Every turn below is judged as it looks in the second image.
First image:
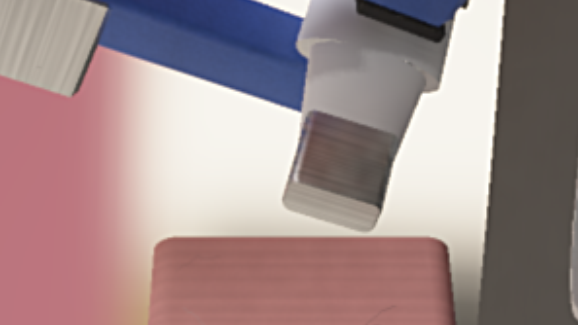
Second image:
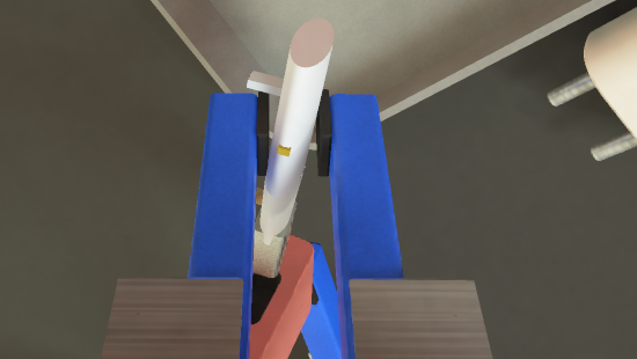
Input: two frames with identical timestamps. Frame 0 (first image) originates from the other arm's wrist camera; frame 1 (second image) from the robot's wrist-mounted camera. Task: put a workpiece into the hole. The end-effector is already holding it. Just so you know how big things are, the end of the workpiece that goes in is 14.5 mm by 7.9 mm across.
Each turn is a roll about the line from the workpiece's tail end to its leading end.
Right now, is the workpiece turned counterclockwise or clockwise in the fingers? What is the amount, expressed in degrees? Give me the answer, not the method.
Clockwise, 13°
